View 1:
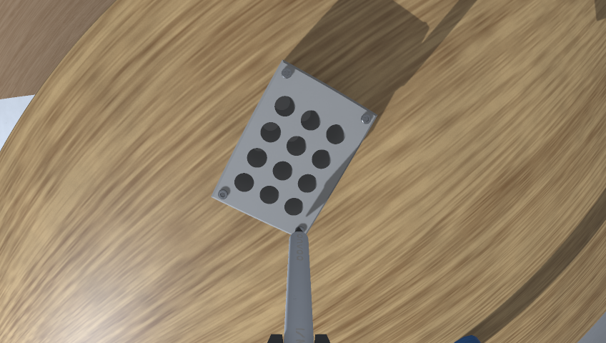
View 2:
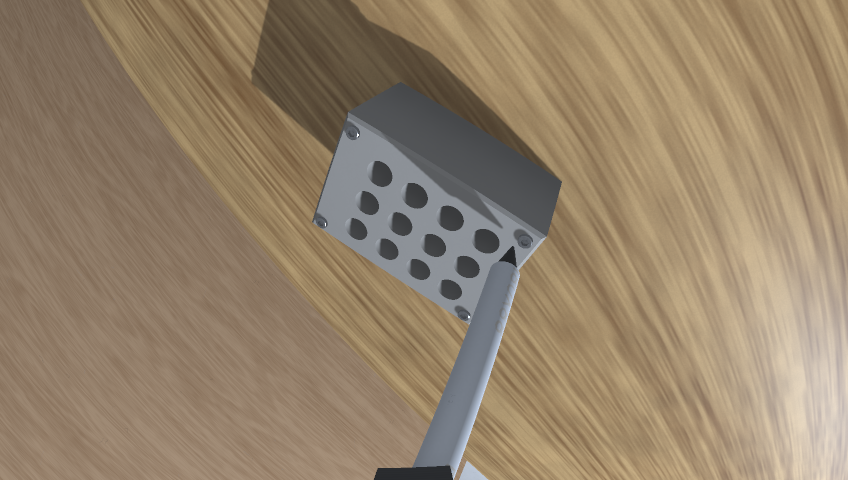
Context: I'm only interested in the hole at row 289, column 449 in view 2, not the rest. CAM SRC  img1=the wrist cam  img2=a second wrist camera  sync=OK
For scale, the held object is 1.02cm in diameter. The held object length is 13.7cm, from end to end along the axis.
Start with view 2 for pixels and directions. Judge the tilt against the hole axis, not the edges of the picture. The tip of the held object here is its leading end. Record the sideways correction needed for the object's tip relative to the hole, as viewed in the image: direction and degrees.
Right, 4°

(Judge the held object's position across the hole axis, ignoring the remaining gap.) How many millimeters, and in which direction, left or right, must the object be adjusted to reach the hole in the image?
14.8 mm, left

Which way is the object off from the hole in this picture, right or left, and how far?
Right, 14.8 mm

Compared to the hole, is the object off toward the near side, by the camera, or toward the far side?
Toward the near side, 37.3 mm.

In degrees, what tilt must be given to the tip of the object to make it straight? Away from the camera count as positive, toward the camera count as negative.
+4°
